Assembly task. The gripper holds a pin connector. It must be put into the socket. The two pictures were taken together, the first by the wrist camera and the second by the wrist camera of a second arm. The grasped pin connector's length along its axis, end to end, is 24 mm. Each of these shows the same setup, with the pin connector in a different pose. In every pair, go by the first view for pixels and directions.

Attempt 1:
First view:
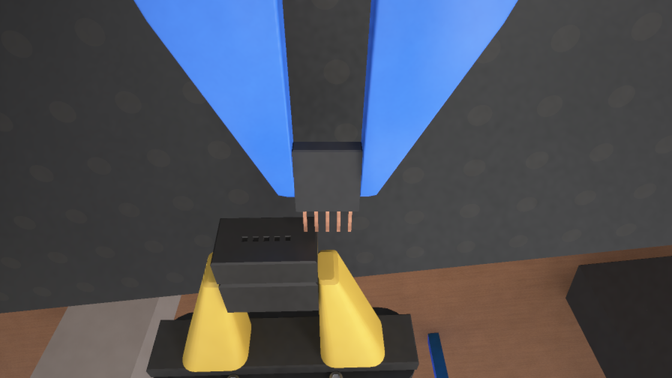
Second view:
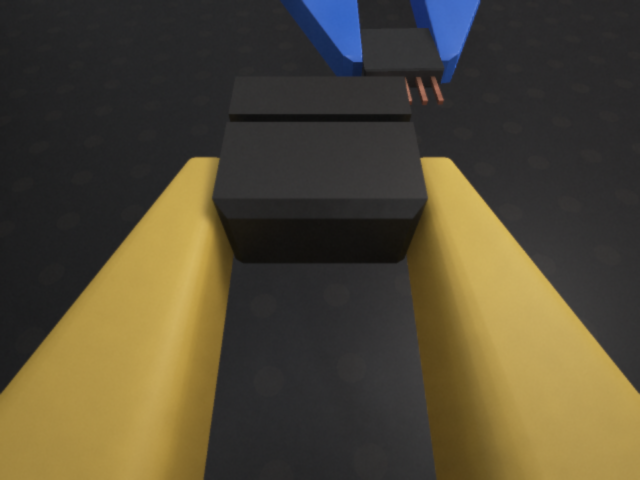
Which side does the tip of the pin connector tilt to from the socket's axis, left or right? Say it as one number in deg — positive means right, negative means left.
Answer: -1
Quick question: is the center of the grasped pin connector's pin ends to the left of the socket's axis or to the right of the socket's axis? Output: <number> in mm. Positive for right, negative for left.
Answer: 14.4
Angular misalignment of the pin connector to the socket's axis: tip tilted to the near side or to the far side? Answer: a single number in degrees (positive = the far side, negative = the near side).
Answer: -6
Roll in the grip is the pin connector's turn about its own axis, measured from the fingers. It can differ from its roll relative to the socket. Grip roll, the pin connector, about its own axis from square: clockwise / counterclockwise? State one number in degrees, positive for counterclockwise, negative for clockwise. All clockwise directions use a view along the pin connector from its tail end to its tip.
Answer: 0
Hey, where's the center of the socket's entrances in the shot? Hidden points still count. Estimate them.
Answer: (266, 238)

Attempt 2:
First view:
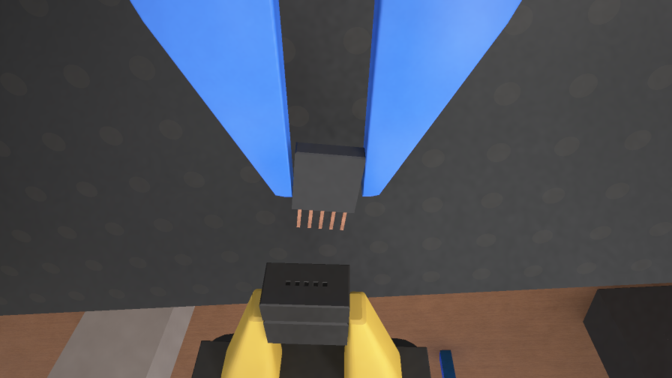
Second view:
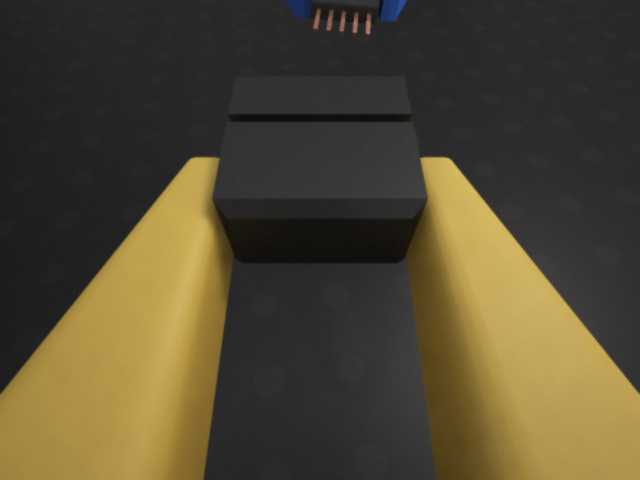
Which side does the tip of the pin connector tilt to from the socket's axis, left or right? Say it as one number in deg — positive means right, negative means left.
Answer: -6
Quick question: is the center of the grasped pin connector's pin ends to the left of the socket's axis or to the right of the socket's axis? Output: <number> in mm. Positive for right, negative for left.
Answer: 4.1
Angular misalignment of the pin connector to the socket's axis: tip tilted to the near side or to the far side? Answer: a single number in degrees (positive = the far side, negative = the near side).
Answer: 1
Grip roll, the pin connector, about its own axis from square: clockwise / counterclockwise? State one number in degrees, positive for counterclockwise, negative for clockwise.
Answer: 0
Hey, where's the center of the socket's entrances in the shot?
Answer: (306, 283)

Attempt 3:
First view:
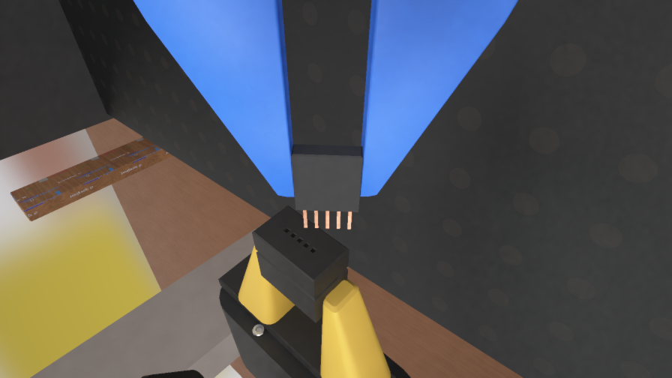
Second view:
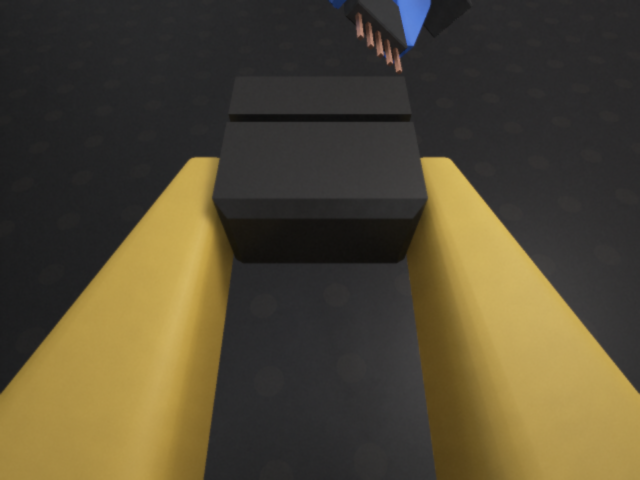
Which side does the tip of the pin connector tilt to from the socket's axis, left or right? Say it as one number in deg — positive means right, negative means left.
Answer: 0
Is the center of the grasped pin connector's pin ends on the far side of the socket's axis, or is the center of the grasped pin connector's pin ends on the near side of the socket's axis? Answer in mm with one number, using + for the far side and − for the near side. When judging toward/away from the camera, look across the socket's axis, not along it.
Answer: -8.2
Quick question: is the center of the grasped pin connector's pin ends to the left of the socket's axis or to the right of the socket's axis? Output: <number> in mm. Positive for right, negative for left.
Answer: 7.2
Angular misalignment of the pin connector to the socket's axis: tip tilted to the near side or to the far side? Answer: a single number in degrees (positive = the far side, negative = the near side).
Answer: 0
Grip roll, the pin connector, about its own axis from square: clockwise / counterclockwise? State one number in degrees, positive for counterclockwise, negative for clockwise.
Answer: -3
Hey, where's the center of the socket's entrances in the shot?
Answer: (299, 239)

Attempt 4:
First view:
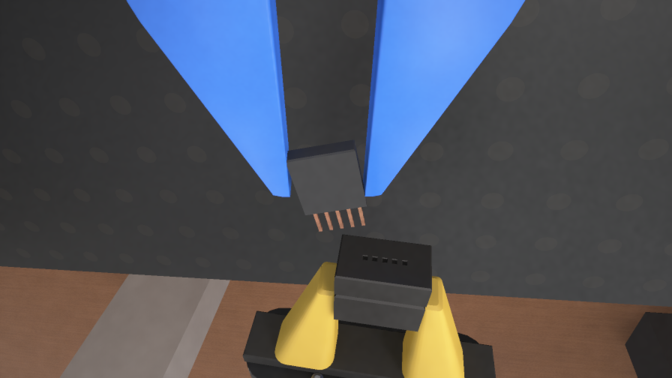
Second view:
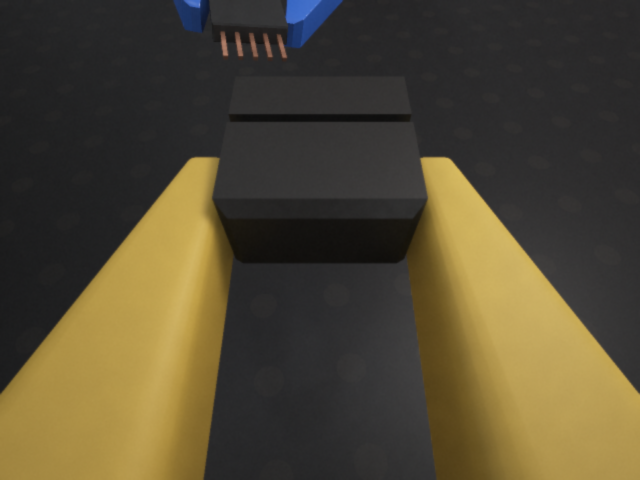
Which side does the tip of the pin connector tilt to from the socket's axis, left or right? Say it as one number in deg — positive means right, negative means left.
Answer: 12
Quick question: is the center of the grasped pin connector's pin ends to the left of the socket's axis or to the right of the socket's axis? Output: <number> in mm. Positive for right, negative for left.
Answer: -11.2
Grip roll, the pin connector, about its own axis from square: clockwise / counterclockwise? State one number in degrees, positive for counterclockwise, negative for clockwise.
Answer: 0
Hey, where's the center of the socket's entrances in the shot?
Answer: (384, 260)

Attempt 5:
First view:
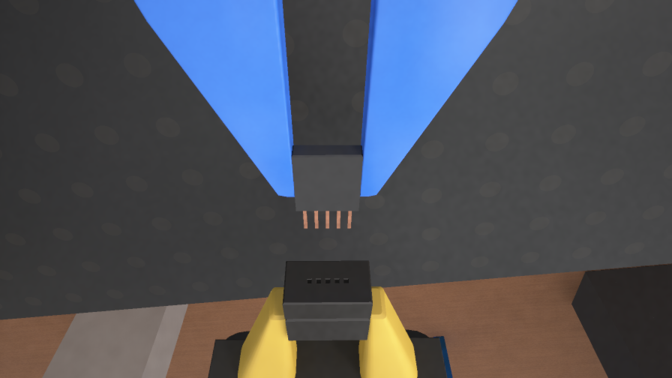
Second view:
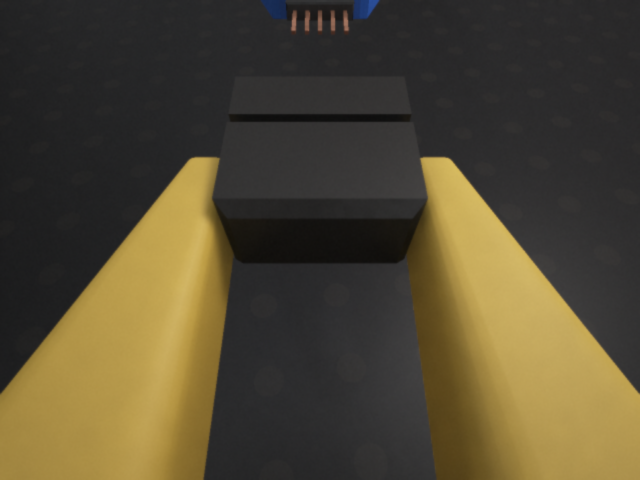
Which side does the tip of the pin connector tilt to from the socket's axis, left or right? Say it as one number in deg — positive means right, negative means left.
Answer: 0
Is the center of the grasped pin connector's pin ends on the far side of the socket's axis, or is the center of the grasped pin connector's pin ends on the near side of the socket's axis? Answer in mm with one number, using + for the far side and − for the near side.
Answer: 0.0
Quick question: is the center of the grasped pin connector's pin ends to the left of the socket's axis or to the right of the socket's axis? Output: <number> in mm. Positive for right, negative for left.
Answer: 0.0
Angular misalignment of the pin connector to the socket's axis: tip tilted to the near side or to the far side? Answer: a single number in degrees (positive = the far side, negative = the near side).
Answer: 0
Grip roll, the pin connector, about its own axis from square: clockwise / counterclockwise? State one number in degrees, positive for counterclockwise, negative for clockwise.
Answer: 0
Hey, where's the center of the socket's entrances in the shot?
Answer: (327, 280)
